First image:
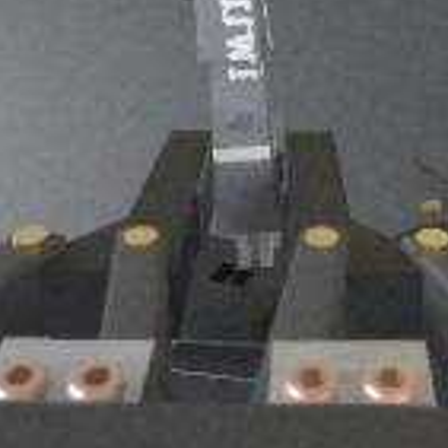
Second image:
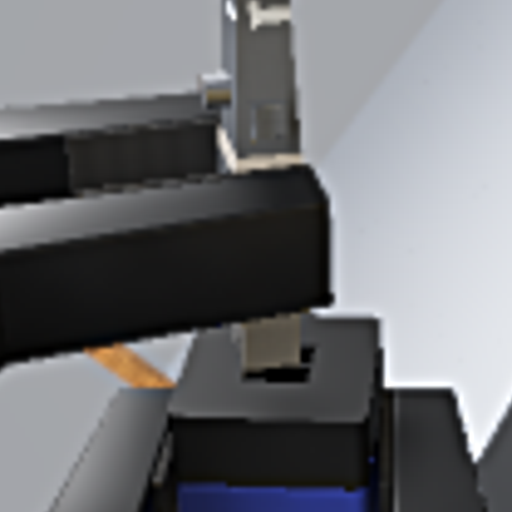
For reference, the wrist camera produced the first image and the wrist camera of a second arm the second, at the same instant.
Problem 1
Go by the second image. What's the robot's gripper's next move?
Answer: Swing the held fitting's tail end 4 deg towards the camera, pivoting on its tip. Twist it 20 deg clockwise, as seen from its tail end. Move the held fitting 1 mm right and 5 mm away from the camera. Then guide it straight in.
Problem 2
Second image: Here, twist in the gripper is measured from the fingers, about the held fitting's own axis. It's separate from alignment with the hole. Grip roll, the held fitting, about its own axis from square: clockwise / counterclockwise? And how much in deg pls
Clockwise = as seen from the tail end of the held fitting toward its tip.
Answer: 0 deg
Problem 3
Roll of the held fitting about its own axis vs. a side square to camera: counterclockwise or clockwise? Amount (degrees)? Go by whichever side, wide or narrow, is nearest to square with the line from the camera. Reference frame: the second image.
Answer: Unclear from this view: probably between 20 deg clockwise and 19 deg counterclockwise. I'd look again from closer, or from another side.
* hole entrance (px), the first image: [233, 272]
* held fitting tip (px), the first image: [257, 259]
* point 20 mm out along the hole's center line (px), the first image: [230, 176]
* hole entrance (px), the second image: [279, 363]
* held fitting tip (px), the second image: [267, 355]
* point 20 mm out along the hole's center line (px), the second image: [271, 196]
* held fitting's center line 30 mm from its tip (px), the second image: [257, 75]
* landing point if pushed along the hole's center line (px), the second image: [269, 389]
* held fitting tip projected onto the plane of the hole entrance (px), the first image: [257, 279]
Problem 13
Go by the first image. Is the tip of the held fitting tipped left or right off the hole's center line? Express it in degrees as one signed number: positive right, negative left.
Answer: 4
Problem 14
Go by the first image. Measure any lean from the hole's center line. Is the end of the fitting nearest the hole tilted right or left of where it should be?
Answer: right
